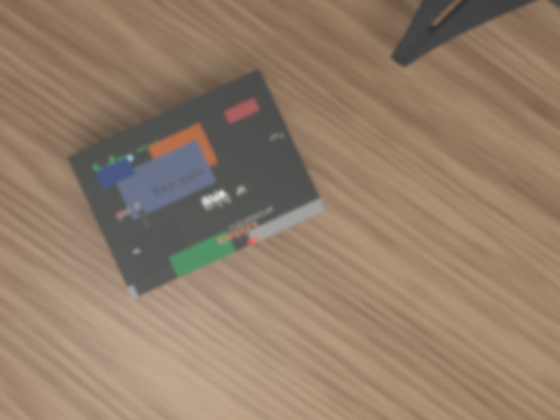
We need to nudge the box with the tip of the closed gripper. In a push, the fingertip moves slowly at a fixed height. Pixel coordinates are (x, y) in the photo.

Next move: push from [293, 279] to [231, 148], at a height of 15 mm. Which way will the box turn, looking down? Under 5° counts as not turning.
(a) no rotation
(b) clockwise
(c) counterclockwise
c
